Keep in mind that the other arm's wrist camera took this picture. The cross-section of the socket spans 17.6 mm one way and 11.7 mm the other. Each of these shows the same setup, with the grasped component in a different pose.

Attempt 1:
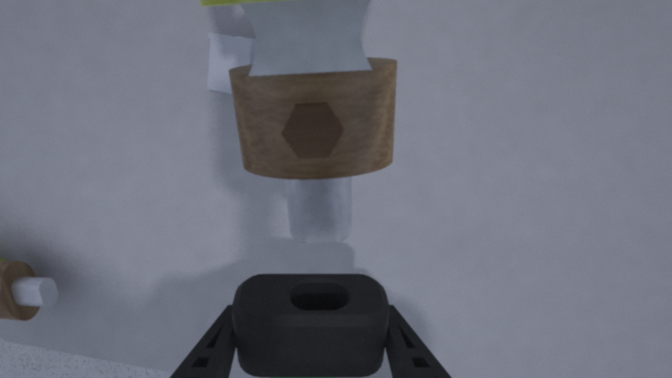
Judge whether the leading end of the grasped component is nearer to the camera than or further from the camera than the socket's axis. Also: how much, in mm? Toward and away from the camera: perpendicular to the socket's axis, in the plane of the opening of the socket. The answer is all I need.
nearer, 5 mm
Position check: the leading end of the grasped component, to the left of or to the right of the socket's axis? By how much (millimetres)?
0 mm
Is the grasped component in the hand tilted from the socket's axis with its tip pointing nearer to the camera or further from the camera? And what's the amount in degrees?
0°
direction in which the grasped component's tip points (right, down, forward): [0.06, 0.89, 0.45]
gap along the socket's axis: 24 mm

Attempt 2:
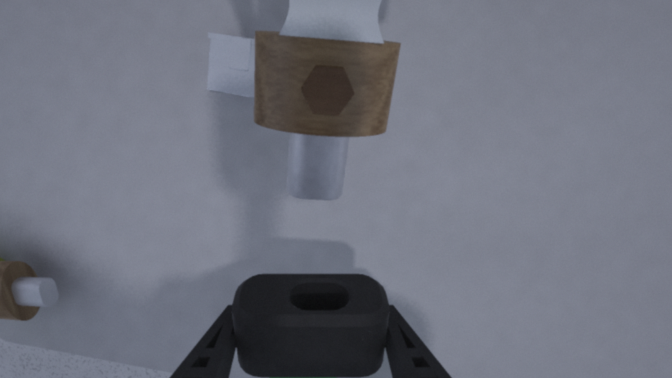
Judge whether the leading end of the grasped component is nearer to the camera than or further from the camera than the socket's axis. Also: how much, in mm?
further, 8 mm
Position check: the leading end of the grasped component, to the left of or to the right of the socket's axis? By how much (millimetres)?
left, 2 mm
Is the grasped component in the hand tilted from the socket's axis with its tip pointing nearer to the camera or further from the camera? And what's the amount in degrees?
nearer, 1°
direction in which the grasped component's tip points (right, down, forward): [-0.08, 0.90, 0.43]
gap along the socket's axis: 29 mm

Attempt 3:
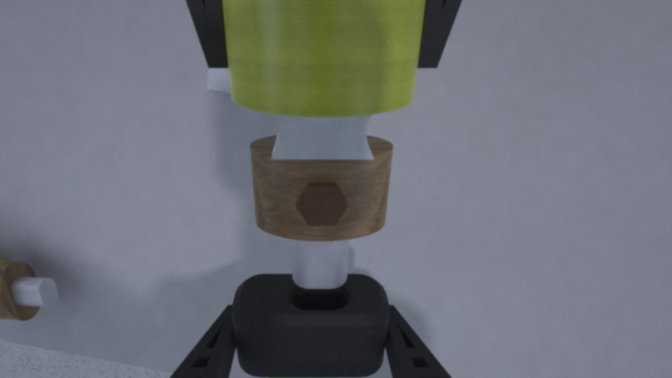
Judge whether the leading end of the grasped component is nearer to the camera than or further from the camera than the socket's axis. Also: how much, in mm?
0 mm
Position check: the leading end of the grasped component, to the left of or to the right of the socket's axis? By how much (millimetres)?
0 mm
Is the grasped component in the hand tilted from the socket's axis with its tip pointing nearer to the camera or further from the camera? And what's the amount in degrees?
0°
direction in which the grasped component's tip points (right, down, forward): [0.00, 0.89, 0.45]
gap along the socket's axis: 6 mm

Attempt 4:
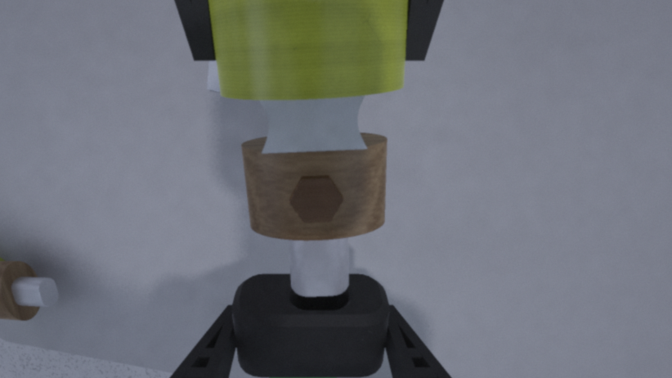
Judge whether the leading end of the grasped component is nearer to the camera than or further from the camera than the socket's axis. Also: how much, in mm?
nearer, 5 mm
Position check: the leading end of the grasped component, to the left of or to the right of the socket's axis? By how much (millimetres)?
0 mm
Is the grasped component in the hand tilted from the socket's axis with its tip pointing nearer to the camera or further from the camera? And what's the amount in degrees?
nearer, 6°
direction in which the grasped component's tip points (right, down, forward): [0.04, 0.93, 0.36]
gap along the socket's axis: 7 mm
